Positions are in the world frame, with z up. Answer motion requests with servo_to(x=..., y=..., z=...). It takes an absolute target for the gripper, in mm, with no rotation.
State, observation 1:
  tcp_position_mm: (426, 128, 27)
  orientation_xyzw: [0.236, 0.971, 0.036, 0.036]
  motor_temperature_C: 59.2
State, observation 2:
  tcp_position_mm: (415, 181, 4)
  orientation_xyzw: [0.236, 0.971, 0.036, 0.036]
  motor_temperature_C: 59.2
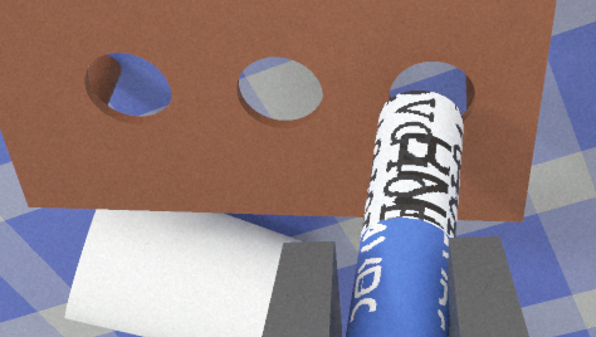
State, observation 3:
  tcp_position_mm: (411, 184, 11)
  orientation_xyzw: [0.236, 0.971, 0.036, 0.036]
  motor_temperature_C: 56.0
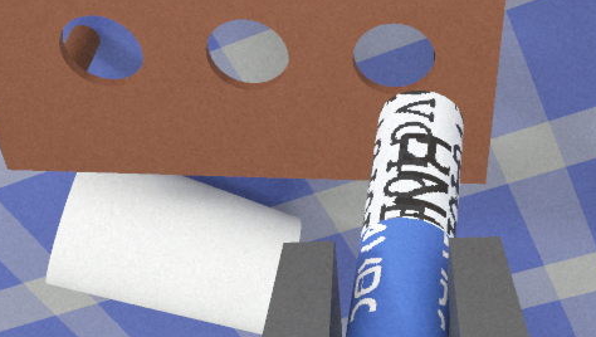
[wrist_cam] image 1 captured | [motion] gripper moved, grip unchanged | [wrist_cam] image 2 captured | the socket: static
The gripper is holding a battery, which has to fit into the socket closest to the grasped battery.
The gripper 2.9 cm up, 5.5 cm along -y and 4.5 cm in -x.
servo_to(x=366, y=129, z=40)
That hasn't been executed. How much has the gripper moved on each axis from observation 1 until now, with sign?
(-15, 56, -16)
